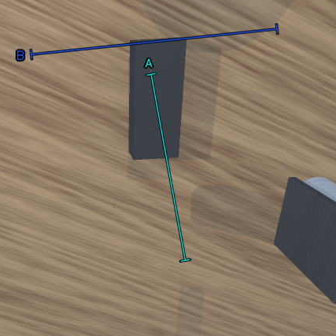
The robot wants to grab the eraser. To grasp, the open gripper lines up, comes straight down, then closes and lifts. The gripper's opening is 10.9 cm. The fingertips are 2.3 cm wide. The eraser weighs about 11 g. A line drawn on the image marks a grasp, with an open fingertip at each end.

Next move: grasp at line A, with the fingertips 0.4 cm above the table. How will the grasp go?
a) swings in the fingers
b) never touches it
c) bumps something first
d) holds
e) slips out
c
